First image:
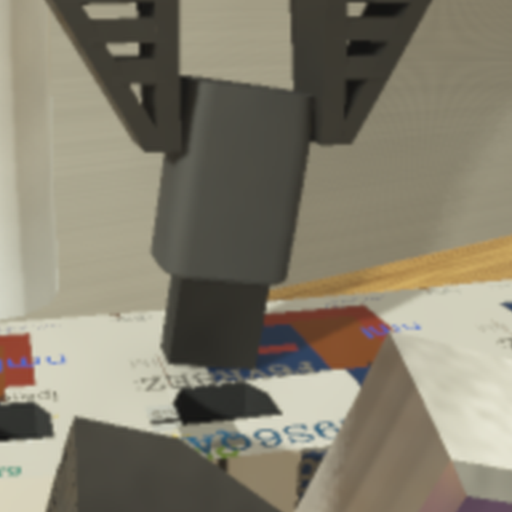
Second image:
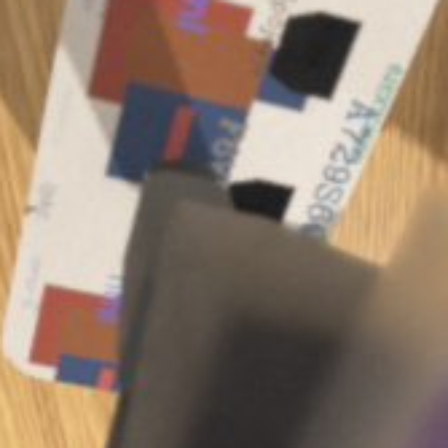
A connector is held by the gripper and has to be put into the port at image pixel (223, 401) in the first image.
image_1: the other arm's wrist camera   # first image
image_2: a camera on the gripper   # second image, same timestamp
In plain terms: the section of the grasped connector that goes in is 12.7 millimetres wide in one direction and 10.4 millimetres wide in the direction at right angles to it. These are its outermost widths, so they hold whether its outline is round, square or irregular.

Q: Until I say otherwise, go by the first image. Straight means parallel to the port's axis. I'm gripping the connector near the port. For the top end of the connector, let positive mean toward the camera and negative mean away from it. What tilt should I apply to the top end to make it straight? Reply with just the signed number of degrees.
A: 2
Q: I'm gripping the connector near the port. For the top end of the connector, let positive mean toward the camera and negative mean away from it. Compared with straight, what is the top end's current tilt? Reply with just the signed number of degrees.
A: -2
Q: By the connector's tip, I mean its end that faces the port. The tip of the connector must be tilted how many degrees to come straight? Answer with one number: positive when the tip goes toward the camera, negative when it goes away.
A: -2°
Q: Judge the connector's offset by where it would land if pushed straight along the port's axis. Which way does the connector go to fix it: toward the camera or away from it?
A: Toward the camera, 14 mm.
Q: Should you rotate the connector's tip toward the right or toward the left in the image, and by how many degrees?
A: Toward the right, 9°
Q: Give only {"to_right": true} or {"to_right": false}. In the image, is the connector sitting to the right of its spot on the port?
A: {"to_right": false}
